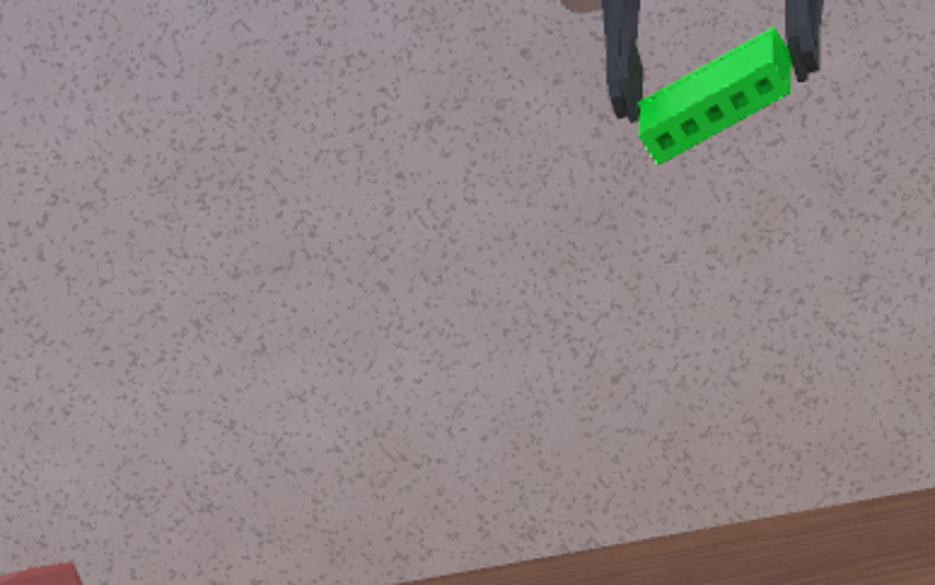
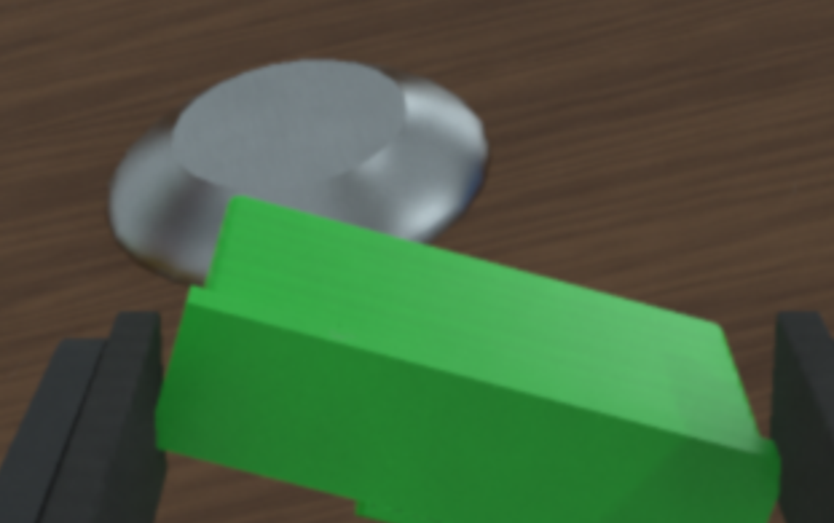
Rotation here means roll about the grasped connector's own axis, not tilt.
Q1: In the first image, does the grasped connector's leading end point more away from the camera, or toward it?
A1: Toward
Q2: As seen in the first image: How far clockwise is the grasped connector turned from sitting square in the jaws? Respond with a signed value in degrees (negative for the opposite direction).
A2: -16
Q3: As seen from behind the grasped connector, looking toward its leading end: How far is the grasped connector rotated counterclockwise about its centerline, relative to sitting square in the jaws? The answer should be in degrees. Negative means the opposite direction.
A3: -16
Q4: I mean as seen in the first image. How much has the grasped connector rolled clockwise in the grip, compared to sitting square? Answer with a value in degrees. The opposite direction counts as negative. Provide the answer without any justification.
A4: -16
